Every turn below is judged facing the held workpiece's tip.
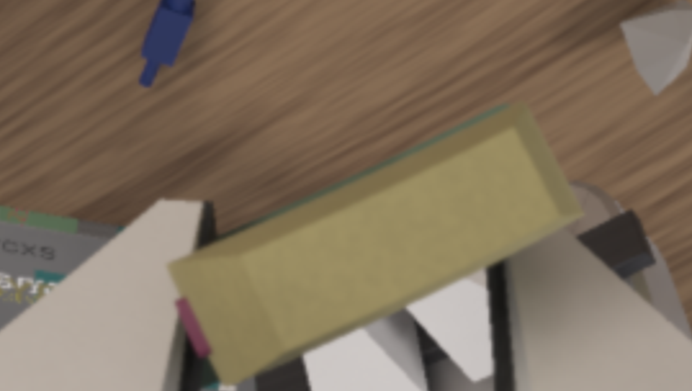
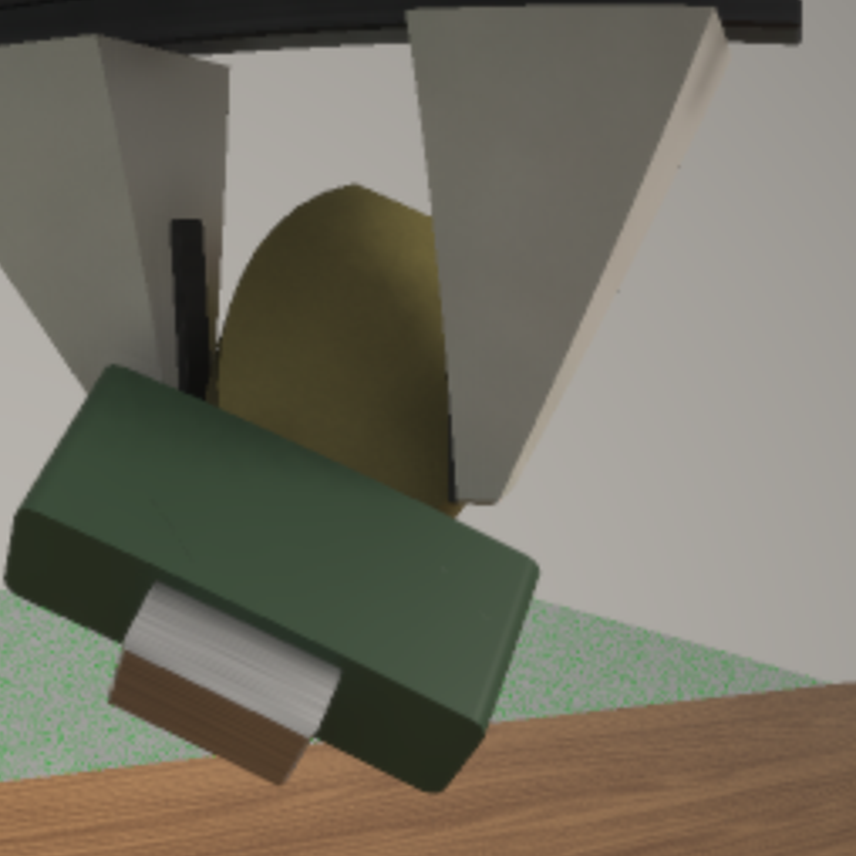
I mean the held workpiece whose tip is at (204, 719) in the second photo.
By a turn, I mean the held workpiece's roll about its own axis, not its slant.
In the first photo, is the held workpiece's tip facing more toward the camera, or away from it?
Away

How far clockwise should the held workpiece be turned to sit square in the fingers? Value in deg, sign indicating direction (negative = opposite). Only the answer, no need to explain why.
-27

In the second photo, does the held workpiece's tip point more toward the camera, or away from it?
Toward
